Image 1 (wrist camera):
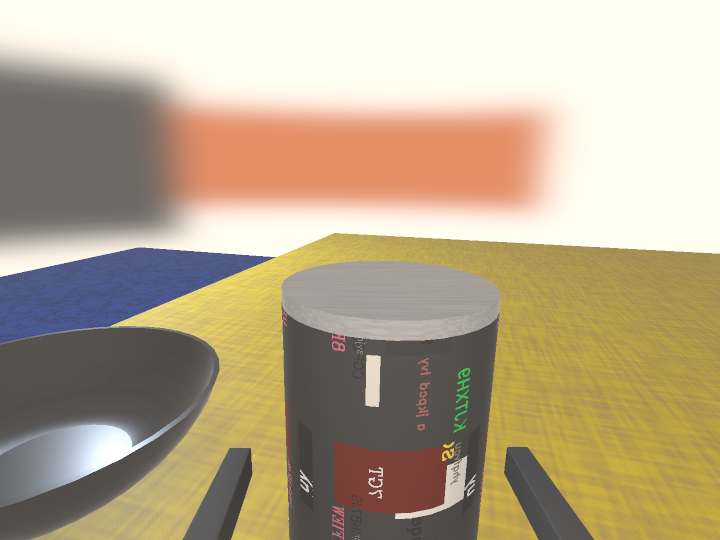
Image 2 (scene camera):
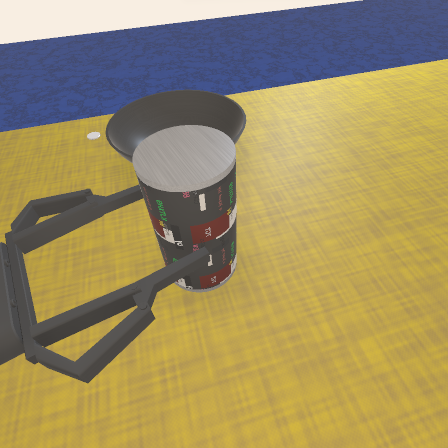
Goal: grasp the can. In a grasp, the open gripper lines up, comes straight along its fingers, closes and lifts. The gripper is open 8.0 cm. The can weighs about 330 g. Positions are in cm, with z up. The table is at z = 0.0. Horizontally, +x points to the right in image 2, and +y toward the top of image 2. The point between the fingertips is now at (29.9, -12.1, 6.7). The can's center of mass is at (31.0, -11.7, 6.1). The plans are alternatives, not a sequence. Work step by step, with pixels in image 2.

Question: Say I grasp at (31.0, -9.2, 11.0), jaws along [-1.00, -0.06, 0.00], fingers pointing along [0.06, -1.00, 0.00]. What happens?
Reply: Open fingertips: (134, 149) and (244, 142)
Their height above the table: 11.0 cm
Way in: clear.
The fingers overlap it by 0.8 cm from their tips.
They meet a corner or a slope.
That's too steep for friction to hold.
Answer: It slips out as the fingers close.

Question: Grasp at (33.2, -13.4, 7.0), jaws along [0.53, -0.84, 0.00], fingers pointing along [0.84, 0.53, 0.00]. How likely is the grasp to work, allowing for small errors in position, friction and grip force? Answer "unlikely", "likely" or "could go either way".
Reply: Open fingertips: (195, 194) and (253, 263)
Their height above the table: 7.0 cm
Way in: a finger hits the can at (152, 218).
Answer: unlikely

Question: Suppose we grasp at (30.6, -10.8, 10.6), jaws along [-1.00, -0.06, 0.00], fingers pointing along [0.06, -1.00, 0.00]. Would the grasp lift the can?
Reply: Open fingertips: (125, 167) and (239, 159)
Their height above the table: 10.6 cm
Way in: clear.
The fingers overlap it by 2.4 cm from their tips.
Width at the pads: 6.2 cm
Once gripped, the pads press on it about 20° from head-on.
Weight: about 330 g
Center of mass: (194, 216)
The pads can hold that.
Answer: Yes.

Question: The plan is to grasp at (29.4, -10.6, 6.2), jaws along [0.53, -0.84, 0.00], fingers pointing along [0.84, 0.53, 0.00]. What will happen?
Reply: Open fingertips: (156, 181) and (200, 238)
Their height above the table: 6.2 cm
Way in: a finger hits the can at (181, 244).
Answer: A finger hits the can on the way in.
